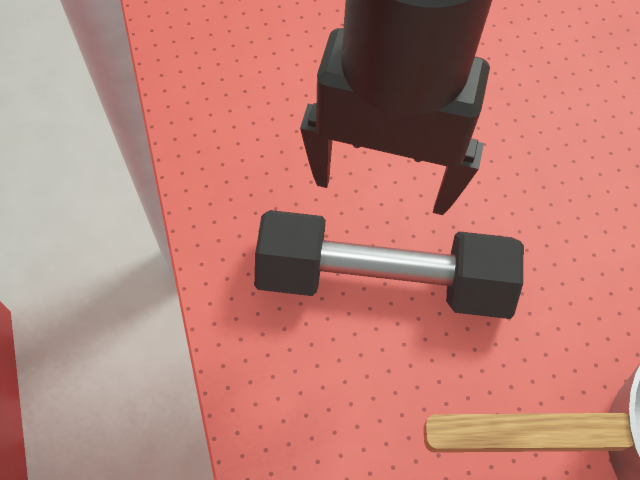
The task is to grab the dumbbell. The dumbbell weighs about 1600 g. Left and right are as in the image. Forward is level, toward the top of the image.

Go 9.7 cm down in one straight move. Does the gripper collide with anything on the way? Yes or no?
Yes
